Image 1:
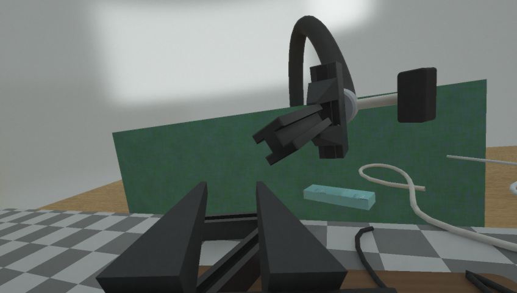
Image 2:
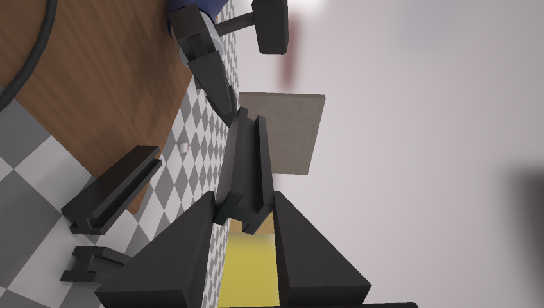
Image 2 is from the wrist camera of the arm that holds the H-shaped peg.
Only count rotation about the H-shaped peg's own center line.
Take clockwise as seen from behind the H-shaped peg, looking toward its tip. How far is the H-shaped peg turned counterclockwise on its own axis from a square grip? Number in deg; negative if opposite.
-27
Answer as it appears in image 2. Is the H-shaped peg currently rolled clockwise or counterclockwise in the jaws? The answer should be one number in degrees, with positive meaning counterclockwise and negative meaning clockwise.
-27
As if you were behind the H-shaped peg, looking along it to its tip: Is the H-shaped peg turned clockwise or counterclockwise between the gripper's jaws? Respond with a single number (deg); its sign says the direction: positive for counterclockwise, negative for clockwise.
-27
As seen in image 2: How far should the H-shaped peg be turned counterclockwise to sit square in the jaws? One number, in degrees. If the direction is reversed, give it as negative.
27
